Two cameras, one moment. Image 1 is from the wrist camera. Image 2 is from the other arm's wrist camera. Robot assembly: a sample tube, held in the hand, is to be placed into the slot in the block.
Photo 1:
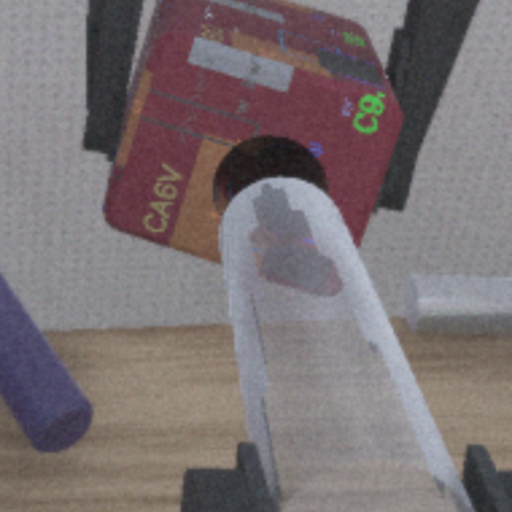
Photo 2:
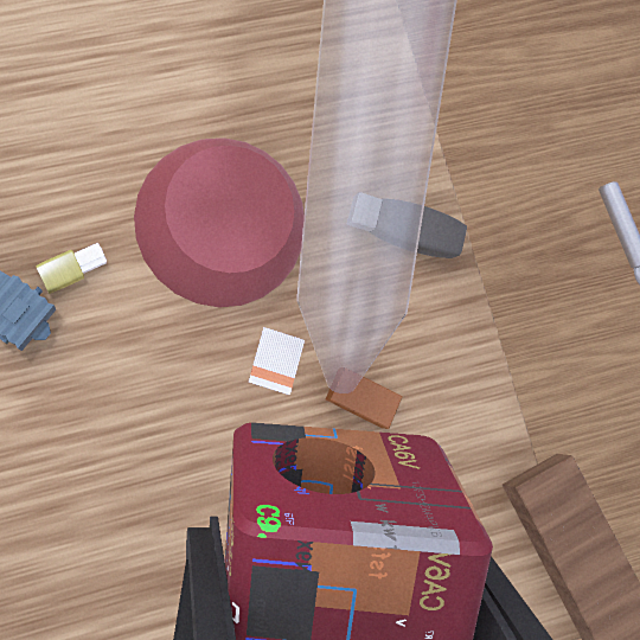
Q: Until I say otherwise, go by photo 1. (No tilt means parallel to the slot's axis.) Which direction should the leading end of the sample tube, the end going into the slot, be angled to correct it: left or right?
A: right
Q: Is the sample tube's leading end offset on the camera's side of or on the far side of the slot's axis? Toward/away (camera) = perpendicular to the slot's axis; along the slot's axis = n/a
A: camera's side
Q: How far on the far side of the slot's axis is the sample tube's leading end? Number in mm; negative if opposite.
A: -3.2
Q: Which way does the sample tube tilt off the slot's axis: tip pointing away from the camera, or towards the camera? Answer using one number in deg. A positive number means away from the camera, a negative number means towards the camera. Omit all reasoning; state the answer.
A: 4
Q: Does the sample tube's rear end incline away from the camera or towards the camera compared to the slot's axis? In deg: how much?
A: towards, 4°
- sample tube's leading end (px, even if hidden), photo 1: (273, 209)
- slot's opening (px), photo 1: (270, 191)
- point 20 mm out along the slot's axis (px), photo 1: (274, 228)
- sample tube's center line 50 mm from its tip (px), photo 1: (301, 304)
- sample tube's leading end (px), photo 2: (340, 386)
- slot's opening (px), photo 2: (323, 464)
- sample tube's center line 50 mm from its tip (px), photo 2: (372, 129)
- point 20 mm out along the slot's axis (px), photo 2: (333, 377)
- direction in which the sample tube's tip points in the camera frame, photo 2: [-0.01, 0.92, 0.39]
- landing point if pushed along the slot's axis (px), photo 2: (330, 472)
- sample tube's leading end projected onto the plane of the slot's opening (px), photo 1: (269, 174)
